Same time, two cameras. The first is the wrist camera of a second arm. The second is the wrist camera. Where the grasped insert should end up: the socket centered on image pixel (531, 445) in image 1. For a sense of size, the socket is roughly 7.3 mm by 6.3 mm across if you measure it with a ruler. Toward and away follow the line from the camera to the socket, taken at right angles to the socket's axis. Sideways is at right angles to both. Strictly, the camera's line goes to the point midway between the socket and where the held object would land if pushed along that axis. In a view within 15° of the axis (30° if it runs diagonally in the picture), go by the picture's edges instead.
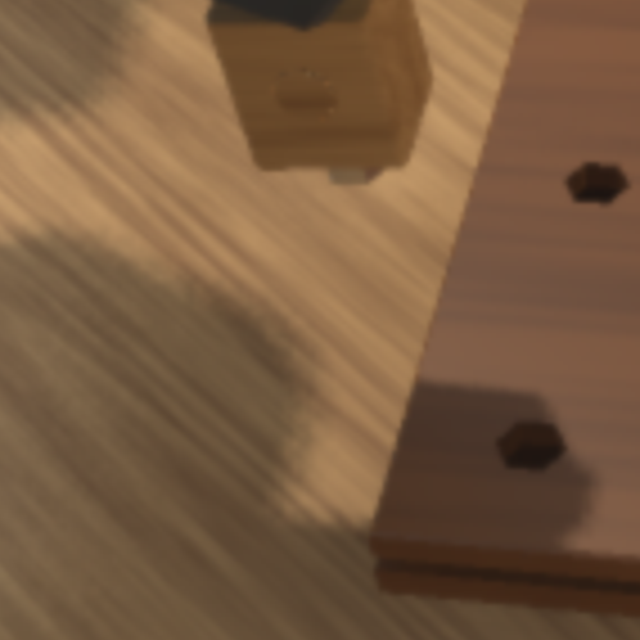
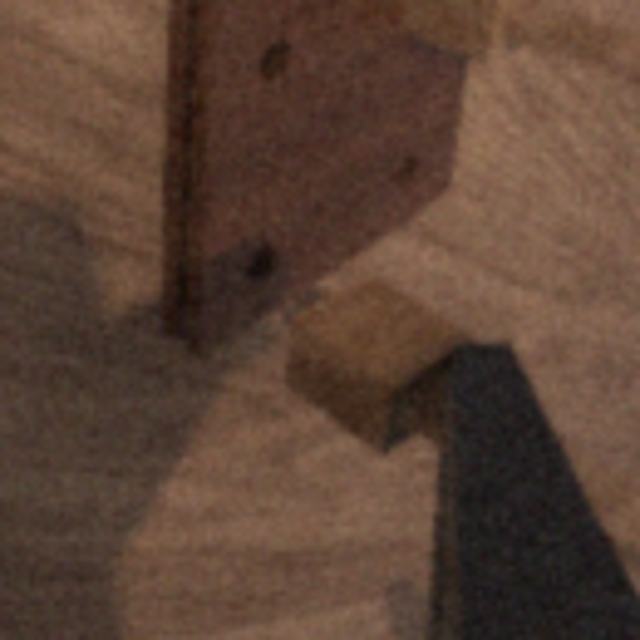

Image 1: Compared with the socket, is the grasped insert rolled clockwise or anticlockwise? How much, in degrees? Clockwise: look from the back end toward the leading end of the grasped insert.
0°
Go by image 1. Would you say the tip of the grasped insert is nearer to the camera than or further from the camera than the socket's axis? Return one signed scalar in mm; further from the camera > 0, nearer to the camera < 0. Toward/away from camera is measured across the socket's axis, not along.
19
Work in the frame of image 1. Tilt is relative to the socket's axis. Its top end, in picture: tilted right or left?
left
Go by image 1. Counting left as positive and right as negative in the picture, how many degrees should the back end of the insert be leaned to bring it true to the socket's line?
-6°
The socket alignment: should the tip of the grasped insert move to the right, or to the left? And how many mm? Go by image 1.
13 mm right
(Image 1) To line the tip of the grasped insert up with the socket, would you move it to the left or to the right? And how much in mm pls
13 mm right
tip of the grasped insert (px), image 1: [358, 164]
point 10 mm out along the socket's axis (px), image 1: [523, 372]
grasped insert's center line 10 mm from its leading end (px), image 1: [333, 82]
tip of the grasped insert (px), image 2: [300, 309]
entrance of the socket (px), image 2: [261, 264]
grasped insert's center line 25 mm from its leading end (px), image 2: [445, 408]
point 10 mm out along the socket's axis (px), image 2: [310, 292]
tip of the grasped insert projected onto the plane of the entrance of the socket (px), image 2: [183, 239]
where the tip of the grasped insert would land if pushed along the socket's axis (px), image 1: [384, 328]
